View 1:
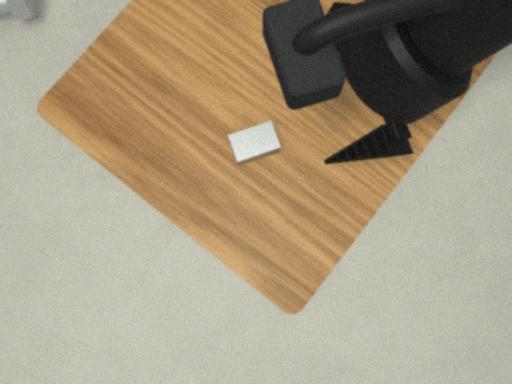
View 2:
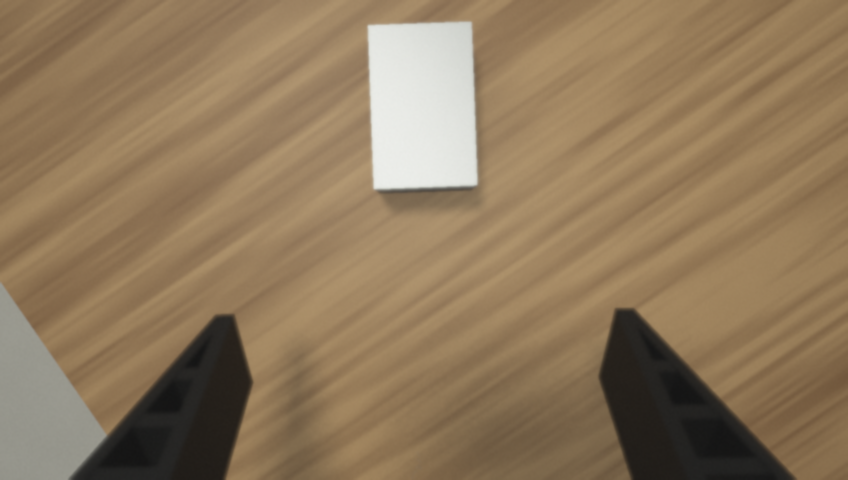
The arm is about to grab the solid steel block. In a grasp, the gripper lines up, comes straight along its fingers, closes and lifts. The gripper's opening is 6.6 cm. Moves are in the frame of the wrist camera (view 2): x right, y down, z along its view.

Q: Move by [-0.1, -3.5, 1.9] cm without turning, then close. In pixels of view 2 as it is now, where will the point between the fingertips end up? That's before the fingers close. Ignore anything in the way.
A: [418, 165]

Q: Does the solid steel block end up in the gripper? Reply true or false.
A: true
